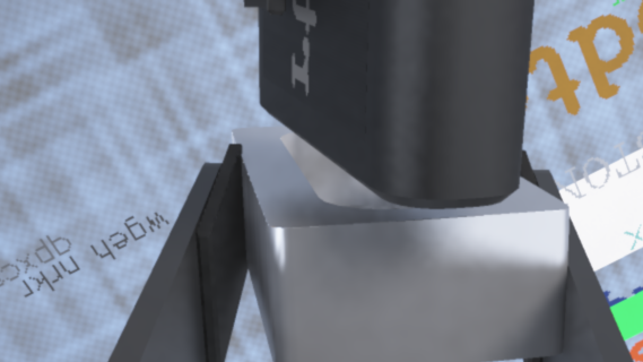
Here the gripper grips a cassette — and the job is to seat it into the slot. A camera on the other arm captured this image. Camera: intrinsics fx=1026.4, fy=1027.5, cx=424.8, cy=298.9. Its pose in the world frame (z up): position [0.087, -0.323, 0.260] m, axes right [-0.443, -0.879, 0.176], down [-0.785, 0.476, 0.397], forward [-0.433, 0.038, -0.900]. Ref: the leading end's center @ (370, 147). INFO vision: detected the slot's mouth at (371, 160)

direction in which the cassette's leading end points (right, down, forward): [-0.05, 0.93, 0.35]
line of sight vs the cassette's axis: 77.6 degrees
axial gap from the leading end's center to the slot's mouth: 4.6 mm
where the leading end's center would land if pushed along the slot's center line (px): (371, 188)
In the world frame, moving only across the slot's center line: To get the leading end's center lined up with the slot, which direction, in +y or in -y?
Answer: -y
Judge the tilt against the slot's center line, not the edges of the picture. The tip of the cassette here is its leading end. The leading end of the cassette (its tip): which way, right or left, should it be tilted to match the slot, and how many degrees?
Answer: Right, 3.1°
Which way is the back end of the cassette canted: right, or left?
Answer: It's canted right.
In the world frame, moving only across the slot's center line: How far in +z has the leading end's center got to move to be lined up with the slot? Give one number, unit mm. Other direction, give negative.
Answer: -17.5
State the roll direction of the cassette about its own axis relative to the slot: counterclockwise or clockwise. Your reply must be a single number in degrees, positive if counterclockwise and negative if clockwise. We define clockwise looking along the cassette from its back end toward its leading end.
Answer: 9.2
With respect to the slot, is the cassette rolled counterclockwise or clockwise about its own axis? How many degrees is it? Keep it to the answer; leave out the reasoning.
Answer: counterclockwise, 9.2 degrees
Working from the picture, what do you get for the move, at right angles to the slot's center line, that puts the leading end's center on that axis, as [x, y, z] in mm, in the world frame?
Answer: [-2.6, -1.2, -17.5]
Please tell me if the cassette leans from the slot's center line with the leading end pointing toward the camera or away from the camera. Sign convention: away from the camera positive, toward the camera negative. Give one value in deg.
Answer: 2.9
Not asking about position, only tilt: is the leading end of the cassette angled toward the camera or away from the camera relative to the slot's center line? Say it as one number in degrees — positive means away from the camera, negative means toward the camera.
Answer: 2.9
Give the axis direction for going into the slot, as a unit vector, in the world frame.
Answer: [-0.88, 0.46, 0.10]
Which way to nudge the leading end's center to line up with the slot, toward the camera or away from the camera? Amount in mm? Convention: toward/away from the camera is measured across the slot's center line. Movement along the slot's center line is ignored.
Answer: away, 17.8 mm
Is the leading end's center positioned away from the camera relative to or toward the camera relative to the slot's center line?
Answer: toward
